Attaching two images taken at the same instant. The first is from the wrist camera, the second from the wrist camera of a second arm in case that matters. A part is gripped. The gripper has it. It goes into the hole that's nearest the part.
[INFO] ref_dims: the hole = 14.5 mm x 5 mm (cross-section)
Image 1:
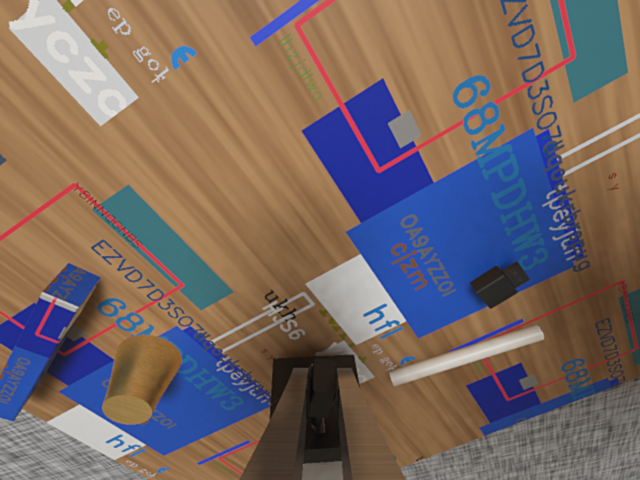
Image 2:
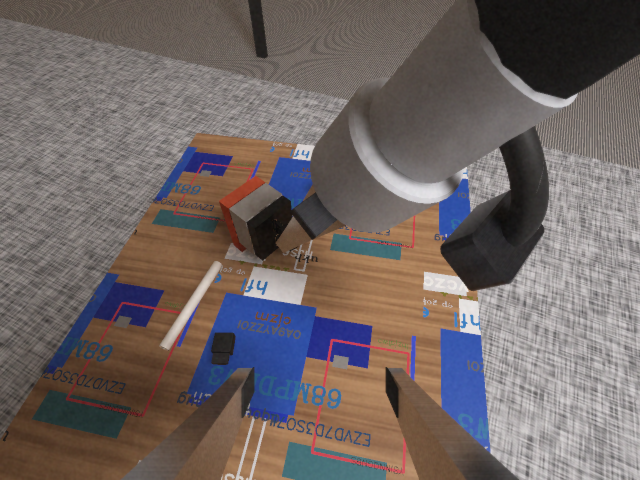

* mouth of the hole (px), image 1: [317, 416]
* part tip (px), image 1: [315, 413]
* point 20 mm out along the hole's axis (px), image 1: [317, 388]
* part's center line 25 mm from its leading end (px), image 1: [324, 376]
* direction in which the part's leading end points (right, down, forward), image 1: [-0.16, 0.86, 0.49]
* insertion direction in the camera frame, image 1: [0.00, 0.86, 0.51]
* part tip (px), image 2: [277, 225]
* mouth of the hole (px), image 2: [275, 224]
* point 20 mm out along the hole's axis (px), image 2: [290, 236]
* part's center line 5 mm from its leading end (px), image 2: [280, 229]
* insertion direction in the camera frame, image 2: [-0.74, -0.53, 0.42]
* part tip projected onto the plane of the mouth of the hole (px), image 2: [275, 224]
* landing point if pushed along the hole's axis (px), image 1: [315, 416]

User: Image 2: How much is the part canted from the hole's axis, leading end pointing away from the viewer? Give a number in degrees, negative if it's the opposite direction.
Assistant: 4

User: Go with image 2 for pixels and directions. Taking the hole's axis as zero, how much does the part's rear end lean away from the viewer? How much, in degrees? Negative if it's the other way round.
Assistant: -4

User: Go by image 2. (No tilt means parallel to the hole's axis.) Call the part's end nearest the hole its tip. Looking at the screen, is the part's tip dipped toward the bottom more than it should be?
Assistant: No

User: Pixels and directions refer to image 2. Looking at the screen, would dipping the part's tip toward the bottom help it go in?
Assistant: Yes

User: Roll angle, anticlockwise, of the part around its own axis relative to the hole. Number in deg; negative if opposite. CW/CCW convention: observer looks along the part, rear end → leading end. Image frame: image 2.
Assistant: -4
